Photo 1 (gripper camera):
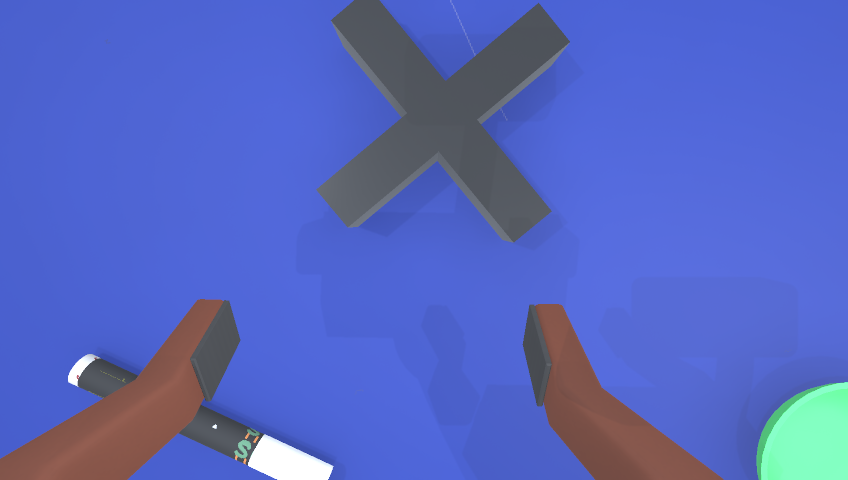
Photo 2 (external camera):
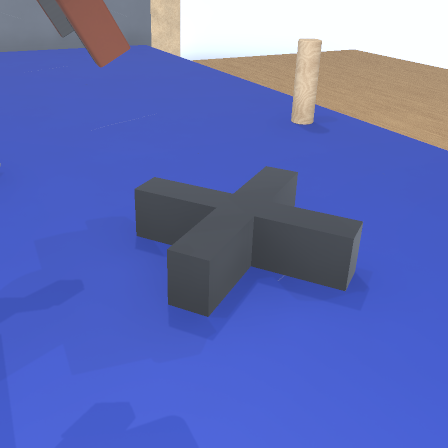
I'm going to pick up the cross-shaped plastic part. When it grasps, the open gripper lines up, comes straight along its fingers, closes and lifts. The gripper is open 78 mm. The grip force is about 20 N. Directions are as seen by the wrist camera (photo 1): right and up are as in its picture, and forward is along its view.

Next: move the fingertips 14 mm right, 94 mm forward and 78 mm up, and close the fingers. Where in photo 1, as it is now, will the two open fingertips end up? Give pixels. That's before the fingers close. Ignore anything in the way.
(346, 121) and (510, 122)

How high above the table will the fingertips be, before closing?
22 mm

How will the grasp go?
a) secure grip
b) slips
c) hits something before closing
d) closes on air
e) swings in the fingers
a
